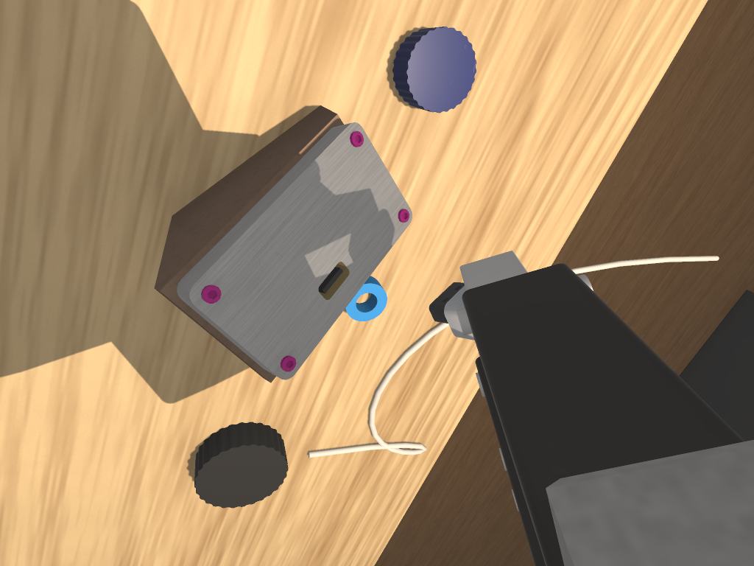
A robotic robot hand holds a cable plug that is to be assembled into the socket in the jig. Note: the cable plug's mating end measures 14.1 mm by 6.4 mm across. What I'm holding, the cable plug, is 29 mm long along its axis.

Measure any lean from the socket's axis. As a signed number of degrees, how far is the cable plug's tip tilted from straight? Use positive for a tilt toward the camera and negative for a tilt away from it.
-6.0°

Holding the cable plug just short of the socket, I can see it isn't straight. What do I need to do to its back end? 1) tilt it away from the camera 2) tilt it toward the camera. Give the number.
1

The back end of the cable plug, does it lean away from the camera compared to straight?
No

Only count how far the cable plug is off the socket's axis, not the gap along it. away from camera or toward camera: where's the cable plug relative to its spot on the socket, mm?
away from camera, 10 mm

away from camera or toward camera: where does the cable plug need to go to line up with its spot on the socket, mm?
toward camera, 10 mm

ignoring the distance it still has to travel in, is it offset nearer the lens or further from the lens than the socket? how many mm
further from the lens, 10 mm

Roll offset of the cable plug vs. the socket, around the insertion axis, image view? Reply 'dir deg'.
cw 13.9

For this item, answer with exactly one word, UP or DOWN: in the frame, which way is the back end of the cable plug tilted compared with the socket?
UP

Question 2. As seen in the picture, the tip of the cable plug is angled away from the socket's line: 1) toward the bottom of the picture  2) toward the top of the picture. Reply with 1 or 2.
1
